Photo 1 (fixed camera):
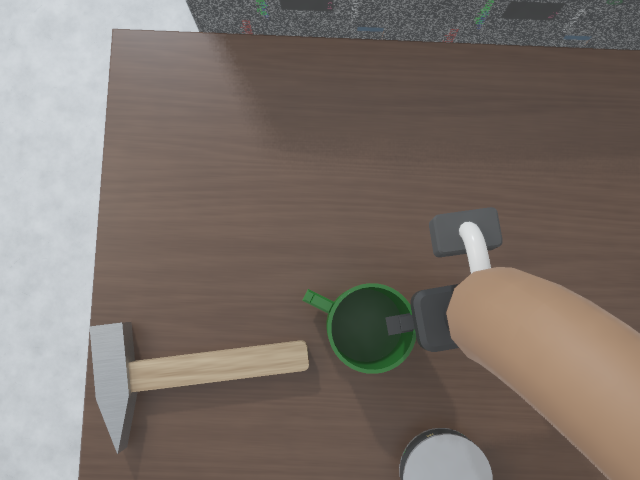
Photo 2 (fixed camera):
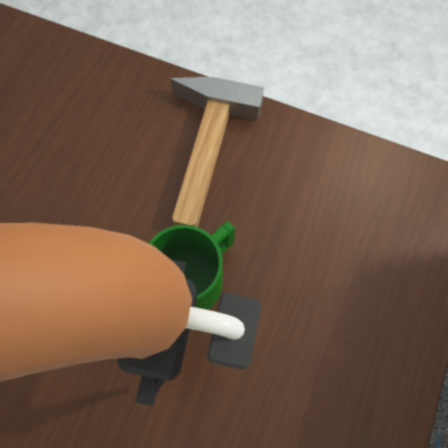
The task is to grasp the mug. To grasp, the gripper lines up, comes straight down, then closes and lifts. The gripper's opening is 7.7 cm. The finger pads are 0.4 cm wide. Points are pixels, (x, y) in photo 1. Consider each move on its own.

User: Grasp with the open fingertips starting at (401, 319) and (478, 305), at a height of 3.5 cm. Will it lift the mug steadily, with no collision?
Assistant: Yes.

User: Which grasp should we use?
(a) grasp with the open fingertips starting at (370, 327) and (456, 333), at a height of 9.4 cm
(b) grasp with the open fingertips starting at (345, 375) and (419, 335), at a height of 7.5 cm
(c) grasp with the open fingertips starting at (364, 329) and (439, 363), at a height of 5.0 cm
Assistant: (c)

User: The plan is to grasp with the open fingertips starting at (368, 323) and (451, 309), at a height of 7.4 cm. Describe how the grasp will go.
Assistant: It's held firmly, and lifts cleanly.
